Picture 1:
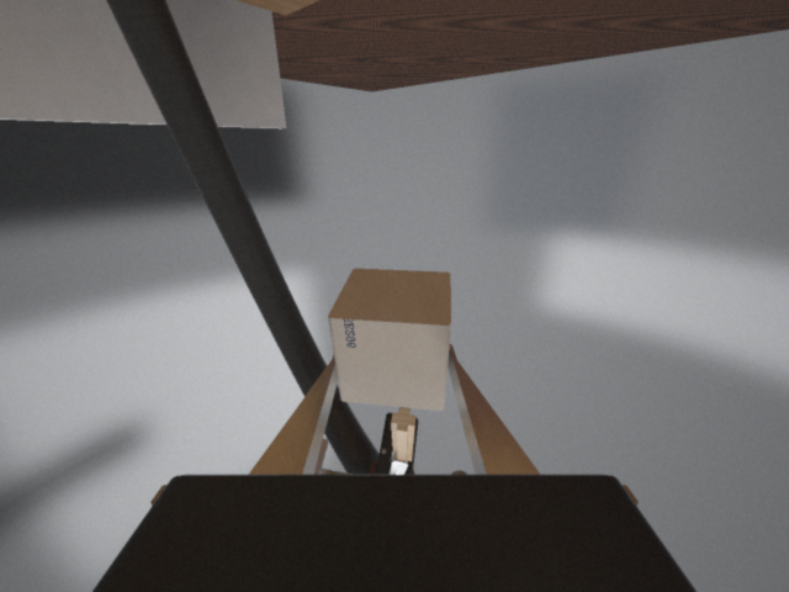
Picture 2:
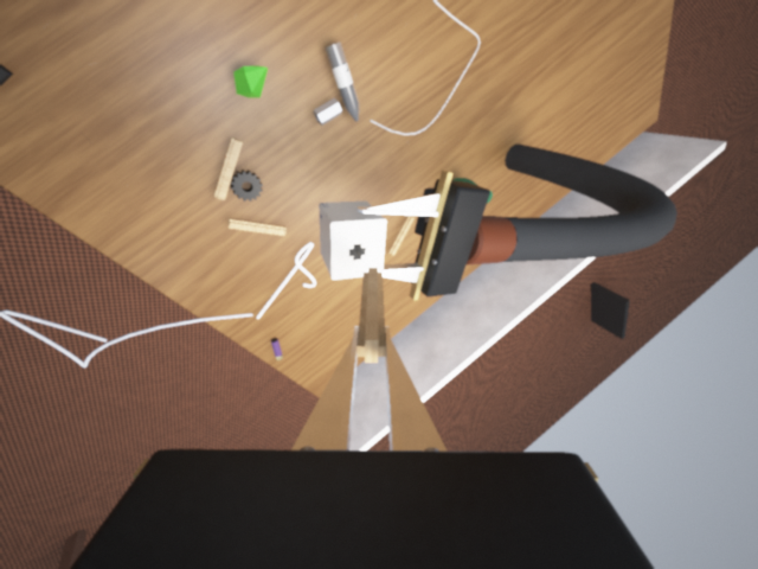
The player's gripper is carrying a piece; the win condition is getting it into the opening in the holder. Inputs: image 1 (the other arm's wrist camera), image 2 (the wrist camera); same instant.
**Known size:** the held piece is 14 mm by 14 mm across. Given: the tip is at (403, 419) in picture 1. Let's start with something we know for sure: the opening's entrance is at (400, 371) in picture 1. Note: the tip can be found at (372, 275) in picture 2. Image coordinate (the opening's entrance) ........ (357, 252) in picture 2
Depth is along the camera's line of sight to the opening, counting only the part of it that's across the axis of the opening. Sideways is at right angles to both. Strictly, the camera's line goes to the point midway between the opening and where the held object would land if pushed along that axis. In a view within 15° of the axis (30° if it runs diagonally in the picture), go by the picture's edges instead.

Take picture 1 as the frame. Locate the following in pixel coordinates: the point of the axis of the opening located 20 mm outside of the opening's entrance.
(400, 397)
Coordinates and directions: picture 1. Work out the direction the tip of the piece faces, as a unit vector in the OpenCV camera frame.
[-0.02, -0.63, -0.78]
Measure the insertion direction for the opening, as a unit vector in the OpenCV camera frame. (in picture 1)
[-0.02, -0.85, -0.52]
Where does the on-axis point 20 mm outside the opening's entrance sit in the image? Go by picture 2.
(364, 263)
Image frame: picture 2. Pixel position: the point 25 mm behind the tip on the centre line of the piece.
(372, 292)
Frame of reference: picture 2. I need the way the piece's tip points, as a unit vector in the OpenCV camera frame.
[-0.01, -0.47, 0.88]
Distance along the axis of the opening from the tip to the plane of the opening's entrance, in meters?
0.038 m
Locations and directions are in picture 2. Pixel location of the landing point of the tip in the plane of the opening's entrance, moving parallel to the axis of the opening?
(358, 253)
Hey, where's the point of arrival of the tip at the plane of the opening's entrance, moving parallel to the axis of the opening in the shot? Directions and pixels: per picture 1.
(402, 373)
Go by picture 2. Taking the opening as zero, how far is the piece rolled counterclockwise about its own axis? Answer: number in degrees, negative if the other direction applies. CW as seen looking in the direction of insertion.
+2
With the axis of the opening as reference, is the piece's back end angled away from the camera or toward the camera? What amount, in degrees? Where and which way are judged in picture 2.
Toward, 13°
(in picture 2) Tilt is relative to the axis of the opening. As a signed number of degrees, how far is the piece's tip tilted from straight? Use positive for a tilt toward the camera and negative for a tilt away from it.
-13°
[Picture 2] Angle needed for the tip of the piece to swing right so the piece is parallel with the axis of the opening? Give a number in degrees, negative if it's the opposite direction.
-15
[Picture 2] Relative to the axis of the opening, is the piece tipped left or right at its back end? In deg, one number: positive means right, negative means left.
-15
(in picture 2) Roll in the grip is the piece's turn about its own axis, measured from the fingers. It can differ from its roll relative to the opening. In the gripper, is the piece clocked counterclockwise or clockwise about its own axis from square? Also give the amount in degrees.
0°
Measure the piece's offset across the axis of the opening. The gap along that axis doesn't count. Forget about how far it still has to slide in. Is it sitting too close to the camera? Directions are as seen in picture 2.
No
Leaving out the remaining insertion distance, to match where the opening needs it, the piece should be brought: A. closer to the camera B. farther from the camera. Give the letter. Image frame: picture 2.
A
